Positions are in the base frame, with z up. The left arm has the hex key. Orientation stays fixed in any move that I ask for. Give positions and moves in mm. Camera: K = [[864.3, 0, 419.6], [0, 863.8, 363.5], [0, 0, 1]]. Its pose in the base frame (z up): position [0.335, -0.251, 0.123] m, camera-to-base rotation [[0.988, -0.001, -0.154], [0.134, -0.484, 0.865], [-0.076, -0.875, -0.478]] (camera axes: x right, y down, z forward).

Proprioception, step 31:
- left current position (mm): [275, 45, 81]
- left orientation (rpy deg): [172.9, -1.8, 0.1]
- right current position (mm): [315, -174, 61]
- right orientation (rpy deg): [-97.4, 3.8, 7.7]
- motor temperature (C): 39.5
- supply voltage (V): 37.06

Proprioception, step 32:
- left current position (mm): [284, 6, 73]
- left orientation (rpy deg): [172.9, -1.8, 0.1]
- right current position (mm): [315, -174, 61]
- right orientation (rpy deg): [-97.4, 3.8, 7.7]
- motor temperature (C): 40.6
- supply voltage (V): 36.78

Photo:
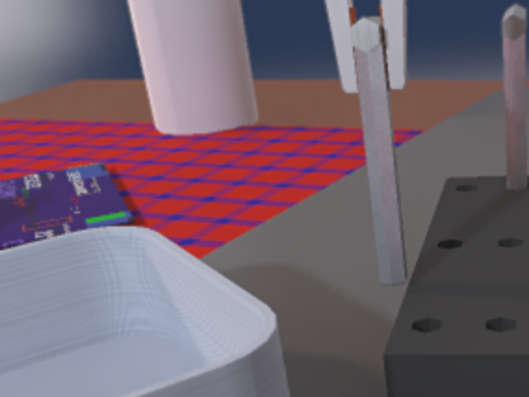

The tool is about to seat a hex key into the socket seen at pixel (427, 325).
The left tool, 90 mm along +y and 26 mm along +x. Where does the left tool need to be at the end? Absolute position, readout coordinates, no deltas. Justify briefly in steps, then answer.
Now at [284, 6, 73]
Move by [26, 90, 0]
x: 284 + 26 = 310
y: 6 + 90 = 96
z: 73 + 0 = 73
=> [310, 96, 73]

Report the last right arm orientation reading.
[-97.4, 3.8, 7.7]
